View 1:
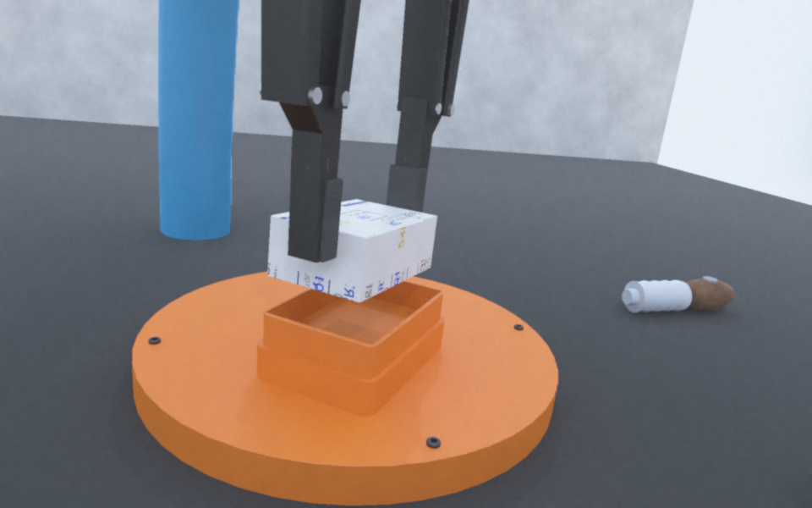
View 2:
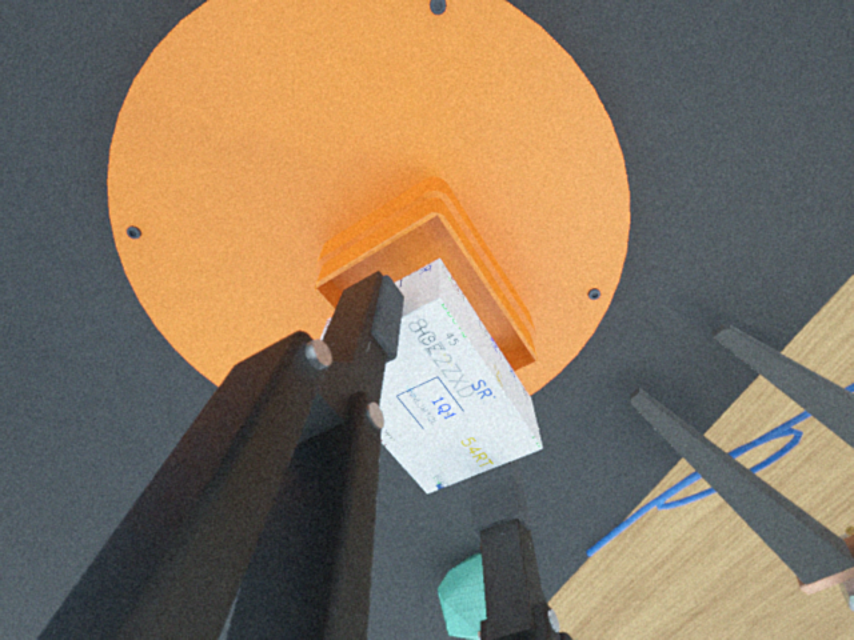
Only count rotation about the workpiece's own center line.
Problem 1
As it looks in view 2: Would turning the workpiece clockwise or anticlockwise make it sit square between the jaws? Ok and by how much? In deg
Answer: 0°
